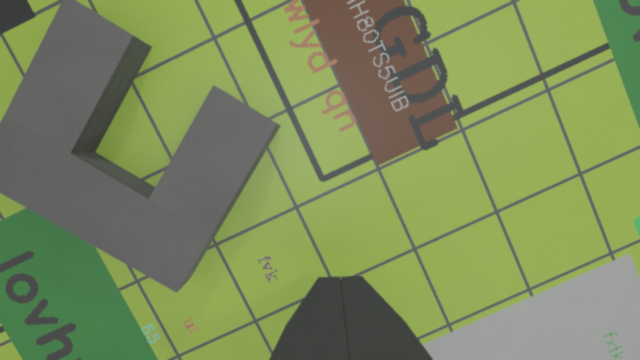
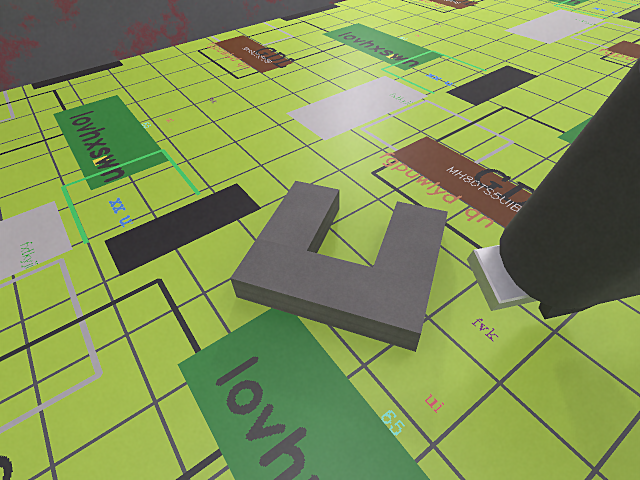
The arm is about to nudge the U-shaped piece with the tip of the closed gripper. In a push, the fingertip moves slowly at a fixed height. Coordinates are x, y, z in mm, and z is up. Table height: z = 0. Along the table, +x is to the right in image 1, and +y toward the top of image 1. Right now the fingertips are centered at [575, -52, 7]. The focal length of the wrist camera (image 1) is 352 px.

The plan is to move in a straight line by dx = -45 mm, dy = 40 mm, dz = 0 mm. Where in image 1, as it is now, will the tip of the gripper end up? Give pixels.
[213, 171]

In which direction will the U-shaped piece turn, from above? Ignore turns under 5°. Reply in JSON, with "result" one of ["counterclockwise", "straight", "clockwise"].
{"result": "counterclockwise"}

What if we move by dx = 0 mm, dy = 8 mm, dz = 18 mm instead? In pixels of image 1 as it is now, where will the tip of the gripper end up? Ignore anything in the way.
[343, 279]

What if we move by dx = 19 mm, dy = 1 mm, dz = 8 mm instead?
[397, 287]

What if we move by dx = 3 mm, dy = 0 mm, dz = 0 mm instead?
[349, 280]

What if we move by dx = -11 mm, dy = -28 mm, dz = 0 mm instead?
[310, 353]
